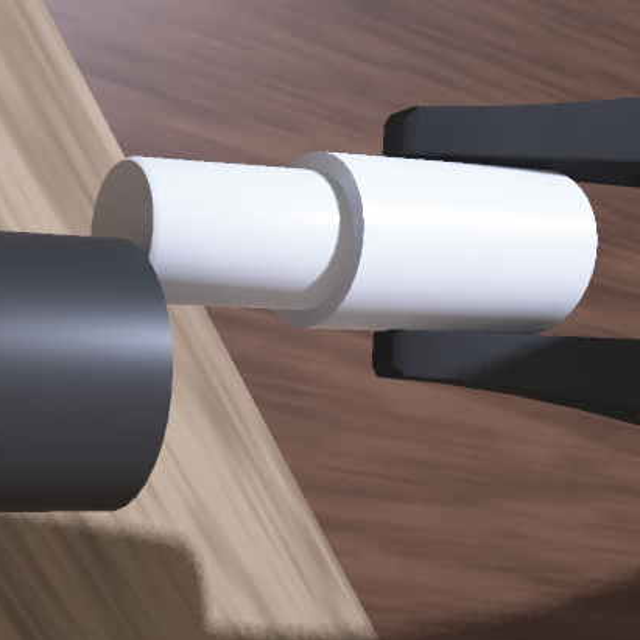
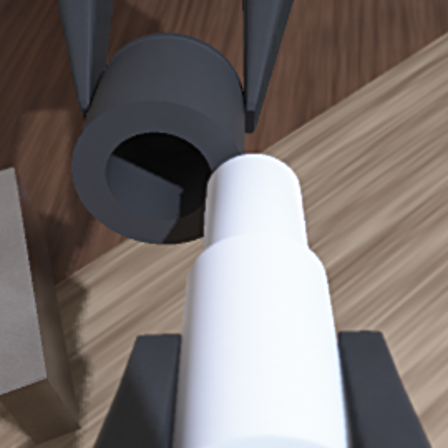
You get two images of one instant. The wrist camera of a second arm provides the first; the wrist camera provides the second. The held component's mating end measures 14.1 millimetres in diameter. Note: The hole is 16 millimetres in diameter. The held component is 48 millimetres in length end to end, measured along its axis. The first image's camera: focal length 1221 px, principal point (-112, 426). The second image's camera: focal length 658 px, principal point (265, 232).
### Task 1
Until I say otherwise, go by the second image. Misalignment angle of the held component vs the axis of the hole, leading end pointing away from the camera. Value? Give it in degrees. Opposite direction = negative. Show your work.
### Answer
Leading end at (253, 191)
30 mm back along its center line: (258, 342)
If it were straight, that would be at (257, 340)
The difference has a component of 1.6 px farther from the camera
At about 5.94 px/mm, that's 1.6 / 5.94 = 0.3 mm
Its tail end leans asin(0.3 / 30) = 1° that way, so its leading end points closer to the camera
So: -1
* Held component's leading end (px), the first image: (120, 229)
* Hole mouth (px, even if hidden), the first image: (106, 375)
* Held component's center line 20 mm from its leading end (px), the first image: (299, 240)
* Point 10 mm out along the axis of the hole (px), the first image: (200, 378)
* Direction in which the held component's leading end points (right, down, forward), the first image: [-0.96, -0.01, -0.27]
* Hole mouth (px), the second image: (159, 178)
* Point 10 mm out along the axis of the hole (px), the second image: (152, 218)
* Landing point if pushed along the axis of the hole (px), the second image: (253, 185)
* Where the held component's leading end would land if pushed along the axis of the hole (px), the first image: (104, 228)
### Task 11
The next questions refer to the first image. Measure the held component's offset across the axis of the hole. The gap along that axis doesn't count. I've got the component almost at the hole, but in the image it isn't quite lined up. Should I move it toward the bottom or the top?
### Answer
bottom
